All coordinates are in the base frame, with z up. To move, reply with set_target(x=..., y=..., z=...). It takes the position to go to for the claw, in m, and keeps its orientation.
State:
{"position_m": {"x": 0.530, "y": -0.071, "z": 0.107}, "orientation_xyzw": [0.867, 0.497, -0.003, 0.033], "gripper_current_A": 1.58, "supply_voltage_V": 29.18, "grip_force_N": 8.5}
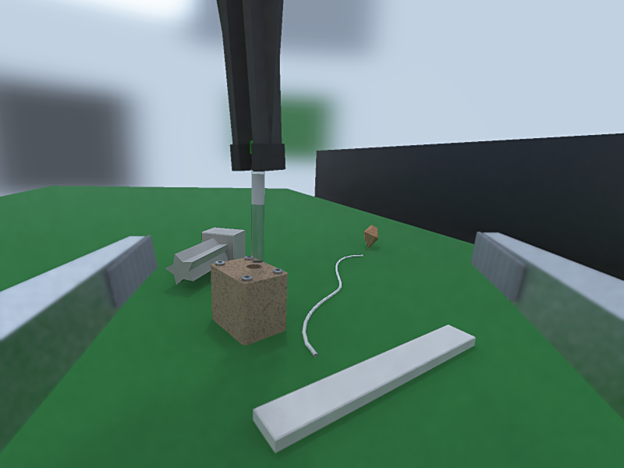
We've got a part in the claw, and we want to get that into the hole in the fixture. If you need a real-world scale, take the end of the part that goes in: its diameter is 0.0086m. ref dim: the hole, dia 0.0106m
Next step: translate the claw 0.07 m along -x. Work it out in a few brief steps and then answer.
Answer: Now at {"x": 0.530, "y": -0.071, "z": 0.107}
Move by {"x": -0.070, "y": 0.000, "z": 0.000}
x: 0.530 - 0.070 = 0.460
y: -0.071 + 0.000 = -0.071
z: 0.107 + 0.000 = 0.107
Final answer: set_target(x=0.460, y=-0.071, z=0.107)
